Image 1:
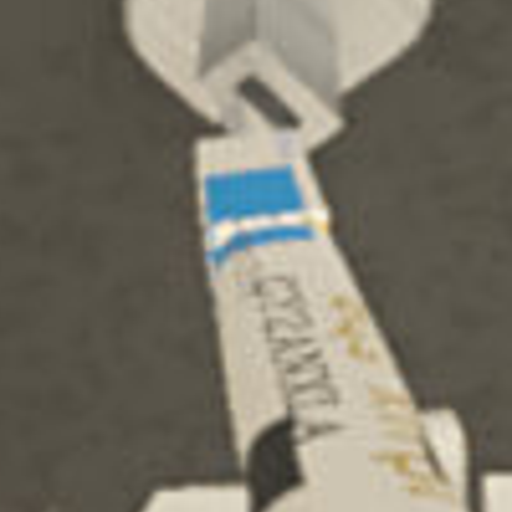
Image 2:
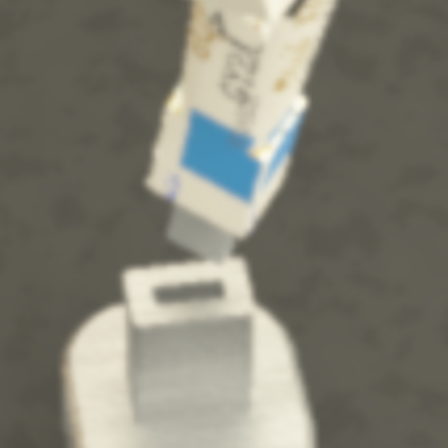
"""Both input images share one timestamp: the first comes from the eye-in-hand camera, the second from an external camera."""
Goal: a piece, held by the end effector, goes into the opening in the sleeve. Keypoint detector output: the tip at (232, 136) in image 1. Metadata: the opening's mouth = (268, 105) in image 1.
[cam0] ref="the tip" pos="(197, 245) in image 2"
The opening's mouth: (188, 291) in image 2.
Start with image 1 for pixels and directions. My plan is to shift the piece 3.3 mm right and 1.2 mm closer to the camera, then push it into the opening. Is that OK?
Not yet. Swing the piece's rear end 8 deg left and 14 deg farther from the camera, pivoting on its tip. Turn it 38 deg counterclockwise, as seen from its rear end. Then make that move, and slide it straight in.
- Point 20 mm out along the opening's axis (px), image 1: (264, 236)
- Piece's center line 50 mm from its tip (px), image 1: (316, 420)
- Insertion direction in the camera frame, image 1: [-0.06, -0.62, 0.78]
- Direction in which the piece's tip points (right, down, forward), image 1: [-0.22, -0.41, 0.88]
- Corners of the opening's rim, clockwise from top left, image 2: (150, 286), (222, 278), (227, 297), (154, 305)
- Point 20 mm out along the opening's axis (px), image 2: (189, 164)
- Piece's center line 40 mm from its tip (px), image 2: (248, 56)
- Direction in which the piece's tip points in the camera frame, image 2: [-0.09, 0.53, 0.85]
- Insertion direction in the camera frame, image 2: [0.03, 0.73, 0.69]
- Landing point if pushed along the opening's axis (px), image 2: (197, 269)
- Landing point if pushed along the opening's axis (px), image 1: (234, 113)
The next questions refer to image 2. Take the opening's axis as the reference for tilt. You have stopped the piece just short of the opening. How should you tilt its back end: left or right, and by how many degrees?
Left, 7°
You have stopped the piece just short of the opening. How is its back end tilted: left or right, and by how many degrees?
Right, 7°
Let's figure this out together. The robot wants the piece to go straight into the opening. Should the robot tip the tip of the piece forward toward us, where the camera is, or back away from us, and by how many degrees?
Forward toward us, 15 degrees.
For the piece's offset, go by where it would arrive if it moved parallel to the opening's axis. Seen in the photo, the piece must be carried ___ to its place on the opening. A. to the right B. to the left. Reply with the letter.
B
